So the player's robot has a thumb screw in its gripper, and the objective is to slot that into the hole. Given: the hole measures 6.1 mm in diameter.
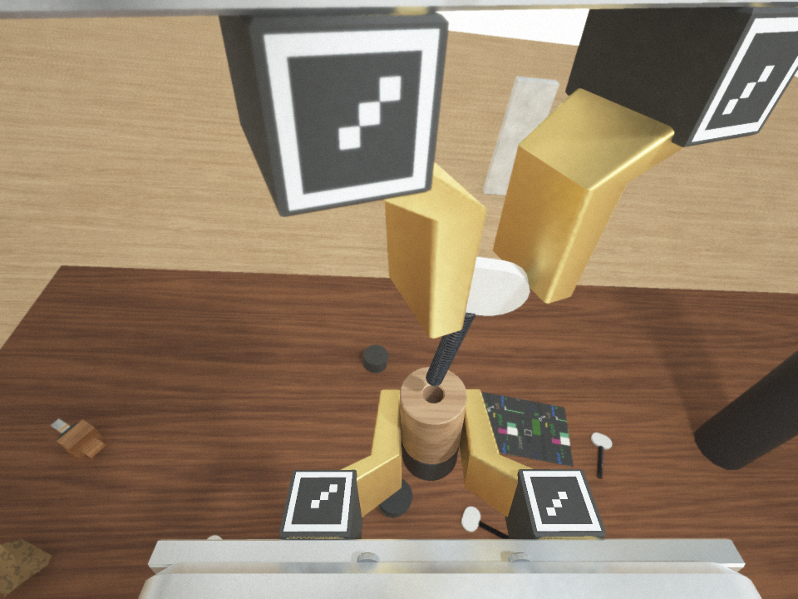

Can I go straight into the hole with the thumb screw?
No. Swing the thumb screw's back end 10° left and 7° to the far side, pivoting on its tip. Then slide it straight in.

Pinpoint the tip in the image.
(433, 378)

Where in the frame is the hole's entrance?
(433, 393)

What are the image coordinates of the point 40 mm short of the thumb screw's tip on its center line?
(473, 292)

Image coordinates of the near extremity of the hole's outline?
(432, 402)

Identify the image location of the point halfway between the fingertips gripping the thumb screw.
(479, 284)

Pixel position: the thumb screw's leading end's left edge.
(425, 377)

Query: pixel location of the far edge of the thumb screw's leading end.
(434, 371)

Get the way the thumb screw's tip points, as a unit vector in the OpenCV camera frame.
[-0.14, 0.60, 0.79]

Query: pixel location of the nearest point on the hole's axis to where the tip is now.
(434, 379)

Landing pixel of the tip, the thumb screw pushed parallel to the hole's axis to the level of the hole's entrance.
(433, 392)

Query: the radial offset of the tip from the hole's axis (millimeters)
0.2 mm
